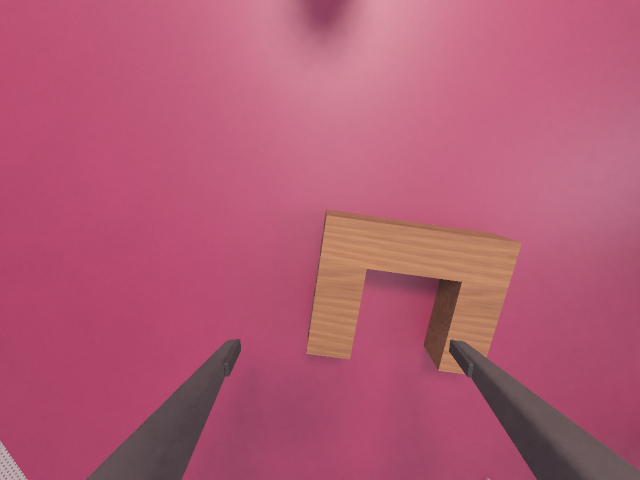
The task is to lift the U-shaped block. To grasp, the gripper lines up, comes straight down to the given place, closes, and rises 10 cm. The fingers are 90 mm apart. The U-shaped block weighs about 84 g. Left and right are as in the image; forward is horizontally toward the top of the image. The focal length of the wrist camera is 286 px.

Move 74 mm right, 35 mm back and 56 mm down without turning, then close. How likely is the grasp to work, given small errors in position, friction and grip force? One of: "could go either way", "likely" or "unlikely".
likely
